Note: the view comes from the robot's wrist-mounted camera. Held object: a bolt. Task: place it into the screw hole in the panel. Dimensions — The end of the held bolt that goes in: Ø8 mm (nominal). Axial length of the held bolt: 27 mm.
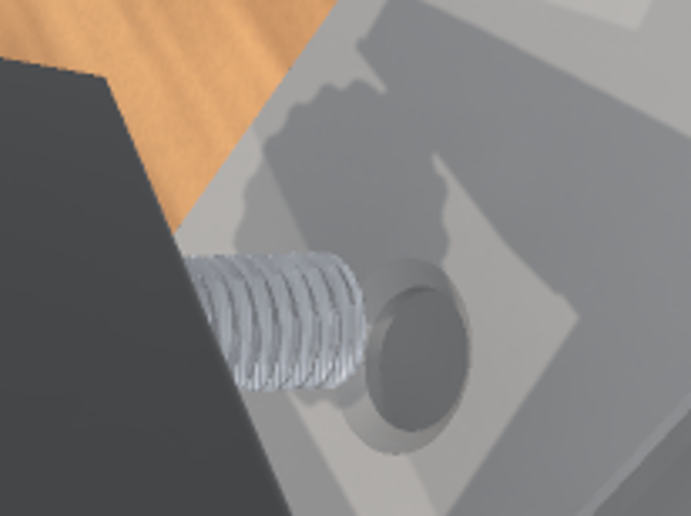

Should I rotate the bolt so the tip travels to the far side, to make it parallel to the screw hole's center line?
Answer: Yes

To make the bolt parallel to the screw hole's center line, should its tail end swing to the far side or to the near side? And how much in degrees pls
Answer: 8° to the near side

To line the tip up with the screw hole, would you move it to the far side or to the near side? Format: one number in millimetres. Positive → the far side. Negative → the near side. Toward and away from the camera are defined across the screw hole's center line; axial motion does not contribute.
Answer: +0.2

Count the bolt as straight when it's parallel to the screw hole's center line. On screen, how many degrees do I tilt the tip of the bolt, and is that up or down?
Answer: 12°, down

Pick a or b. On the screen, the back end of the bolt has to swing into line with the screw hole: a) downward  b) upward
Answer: b
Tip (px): (331, 319)
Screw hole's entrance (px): (399, 355)
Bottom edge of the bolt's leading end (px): (332, 386)
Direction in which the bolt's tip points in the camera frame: [0.94, 0.02, 0.35]
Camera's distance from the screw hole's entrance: 11.5 cm
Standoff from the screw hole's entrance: 5.8 mm
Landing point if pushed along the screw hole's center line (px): (405, 334)
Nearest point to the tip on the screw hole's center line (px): (325, 340)
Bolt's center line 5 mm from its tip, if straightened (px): (264, 305)
